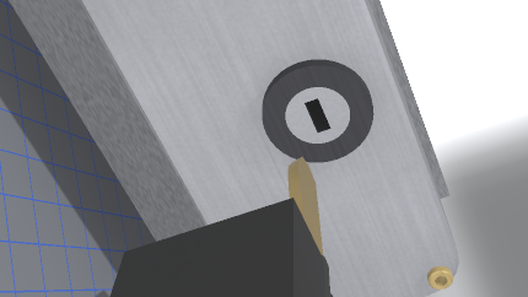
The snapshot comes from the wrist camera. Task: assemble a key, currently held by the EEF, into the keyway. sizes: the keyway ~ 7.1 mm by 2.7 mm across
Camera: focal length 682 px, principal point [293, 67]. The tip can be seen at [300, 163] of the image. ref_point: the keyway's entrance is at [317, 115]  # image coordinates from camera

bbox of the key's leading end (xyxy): [292, 156, 308, 169]
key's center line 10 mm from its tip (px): [302, 197]
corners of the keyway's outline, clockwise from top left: [304, 103], [317, 98], [331, 128], [317, 133]
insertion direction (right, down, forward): [-0.01, -0.43, 0.90]
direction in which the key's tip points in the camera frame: [-0.03, -0.41, 0.91]
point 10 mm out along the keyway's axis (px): [319, 144]
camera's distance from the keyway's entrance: 12.9 cm
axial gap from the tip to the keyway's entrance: 14.3 mm
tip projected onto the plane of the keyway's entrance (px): [299, 121]
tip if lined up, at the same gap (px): [321, 157]
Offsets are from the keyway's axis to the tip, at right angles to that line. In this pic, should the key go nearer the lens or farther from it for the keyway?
Nearer
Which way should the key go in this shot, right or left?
It should go right.
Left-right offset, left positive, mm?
3.6 mm
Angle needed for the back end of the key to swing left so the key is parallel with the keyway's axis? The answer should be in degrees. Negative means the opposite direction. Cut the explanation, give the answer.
+1
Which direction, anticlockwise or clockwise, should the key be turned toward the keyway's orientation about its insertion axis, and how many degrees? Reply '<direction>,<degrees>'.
clockwise,11
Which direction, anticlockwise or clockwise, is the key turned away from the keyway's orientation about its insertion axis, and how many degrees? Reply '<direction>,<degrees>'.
anticlockwise,11
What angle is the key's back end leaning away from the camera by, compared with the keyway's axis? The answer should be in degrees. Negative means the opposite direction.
-2
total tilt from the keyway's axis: 2 deg
